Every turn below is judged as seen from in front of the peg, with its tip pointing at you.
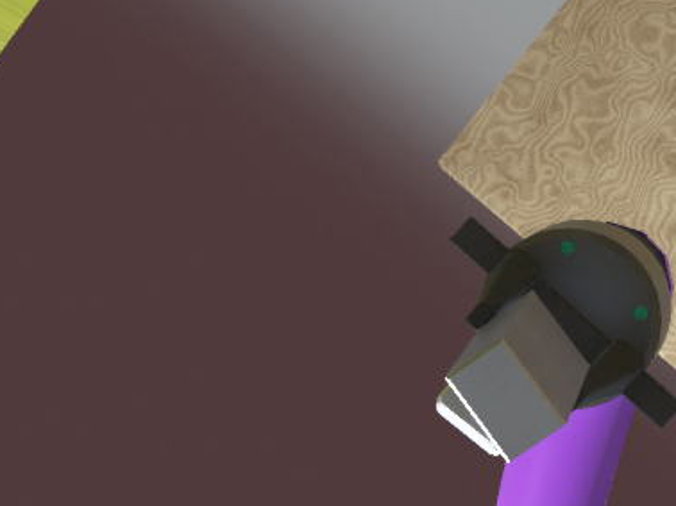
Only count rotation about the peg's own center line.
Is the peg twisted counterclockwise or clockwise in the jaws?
clockwise
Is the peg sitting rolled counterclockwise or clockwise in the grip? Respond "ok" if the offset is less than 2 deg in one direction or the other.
clockwise
